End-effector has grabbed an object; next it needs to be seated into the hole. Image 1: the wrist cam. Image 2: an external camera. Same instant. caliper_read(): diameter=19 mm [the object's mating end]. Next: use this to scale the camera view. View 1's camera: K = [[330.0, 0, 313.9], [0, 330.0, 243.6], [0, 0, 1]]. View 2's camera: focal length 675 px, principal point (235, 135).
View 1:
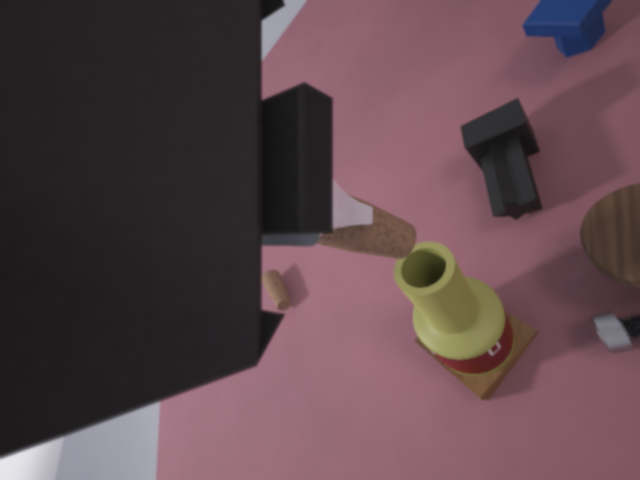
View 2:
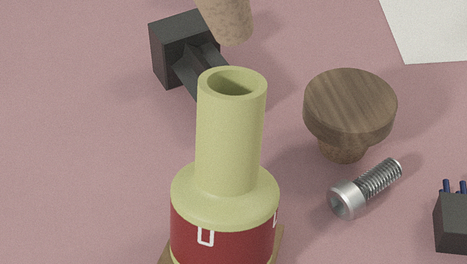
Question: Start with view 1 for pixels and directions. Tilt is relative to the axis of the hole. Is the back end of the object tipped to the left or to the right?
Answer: left
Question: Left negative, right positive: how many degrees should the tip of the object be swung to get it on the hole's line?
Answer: -28°
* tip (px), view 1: (402, 240)
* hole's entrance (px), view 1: (422, 267)
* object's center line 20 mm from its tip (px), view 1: (361, 227)
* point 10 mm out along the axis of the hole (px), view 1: (414, 255)
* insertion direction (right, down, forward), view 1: [0.55, 0.53, 0.65]
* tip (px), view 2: (233, 30)
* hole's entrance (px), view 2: (232, 82)
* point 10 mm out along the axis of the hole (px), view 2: (234, 58)
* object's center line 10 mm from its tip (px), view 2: (227, 11)
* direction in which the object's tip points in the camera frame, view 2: [0.24, 0.54, 0.81]
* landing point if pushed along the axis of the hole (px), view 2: (230, 82)
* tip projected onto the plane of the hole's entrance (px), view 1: (420, 267)
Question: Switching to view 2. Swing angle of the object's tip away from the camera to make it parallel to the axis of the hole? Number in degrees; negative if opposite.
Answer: -23
